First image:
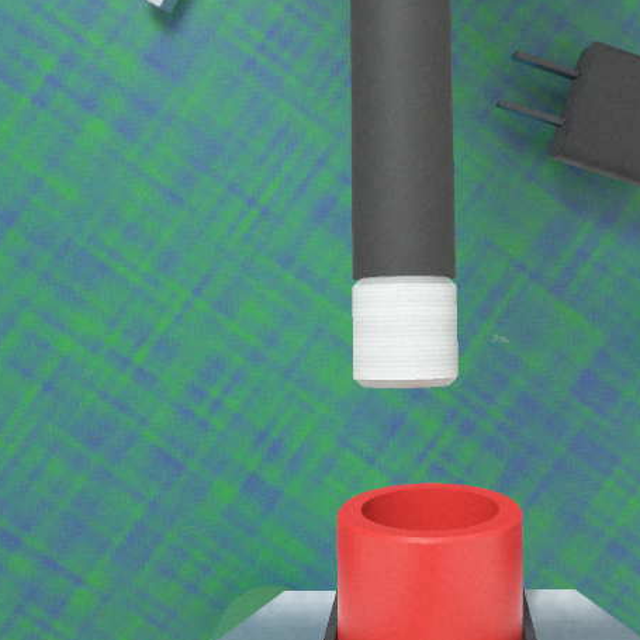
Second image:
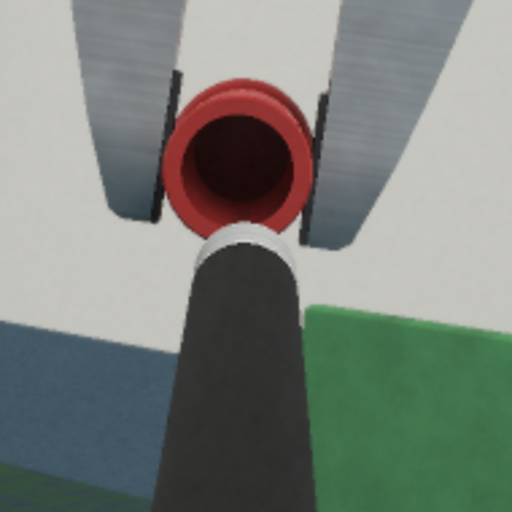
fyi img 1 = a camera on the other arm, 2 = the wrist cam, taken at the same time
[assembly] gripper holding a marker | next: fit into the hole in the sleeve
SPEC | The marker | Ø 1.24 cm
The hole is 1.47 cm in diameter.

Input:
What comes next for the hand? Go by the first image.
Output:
Tilt the marker's tail end 5.8° toward the viewer, pivoting on its leading end. Shift the marker 2.7 mm to the right and 11.2 mm toward the viewer. Then guide it straight in.
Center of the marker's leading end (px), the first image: [405, 385]
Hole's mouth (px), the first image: [430, 507]
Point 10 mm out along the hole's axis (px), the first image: [429, 413]
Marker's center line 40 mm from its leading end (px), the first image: [401, 55]
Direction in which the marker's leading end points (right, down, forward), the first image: [0.02, 1.00, -0.09]
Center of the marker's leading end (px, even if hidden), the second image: [245, 271]
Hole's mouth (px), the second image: [237, 171]
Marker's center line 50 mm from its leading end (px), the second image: [239, 392]
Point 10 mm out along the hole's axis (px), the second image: [236, 176]
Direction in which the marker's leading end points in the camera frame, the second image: [0.00, -0.03, 1.00]
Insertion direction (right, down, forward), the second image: [0.00, 0.07, 1.00]
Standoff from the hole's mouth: 11.2 mm
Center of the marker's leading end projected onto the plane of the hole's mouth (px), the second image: [246, 260]
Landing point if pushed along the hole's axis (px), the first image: [406, 479]
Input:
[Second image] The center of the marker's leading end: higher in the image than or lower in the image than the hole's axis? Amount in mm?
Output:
Lower, 11.5 mm
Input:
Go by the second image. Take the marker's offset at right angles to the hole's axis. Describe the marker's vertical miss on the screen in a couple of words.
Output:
Too far down
